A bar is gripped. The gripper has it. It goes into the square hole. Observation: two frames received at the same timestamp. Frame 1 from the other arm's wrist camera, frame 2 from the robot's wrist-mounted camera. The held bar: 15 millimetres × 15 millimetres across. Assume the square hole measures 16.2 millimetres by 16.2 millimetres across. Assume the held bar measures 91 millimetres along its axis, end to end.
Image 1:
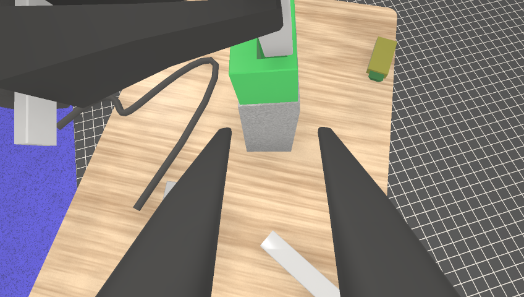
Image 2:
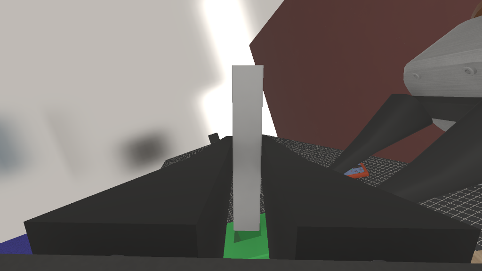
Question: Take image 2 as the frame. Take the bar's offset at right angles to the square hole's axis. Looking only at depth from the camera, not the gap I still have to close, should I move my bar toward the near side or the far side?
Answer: Toward the near side.

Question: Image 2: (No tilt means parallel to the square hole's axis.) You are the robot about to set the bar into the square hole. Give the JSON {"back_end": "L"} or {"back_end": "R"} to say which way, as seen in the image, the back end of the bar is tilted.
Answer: {"back_end": "R"}

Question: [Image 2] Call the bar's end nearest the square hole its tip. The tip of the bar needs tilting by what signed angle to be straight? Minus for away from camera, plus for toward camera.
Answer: +5°

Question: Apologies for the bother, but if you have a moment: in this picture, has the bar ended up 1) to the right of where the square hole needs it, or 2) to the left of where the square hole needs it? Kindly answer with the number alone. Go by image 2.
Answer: 1
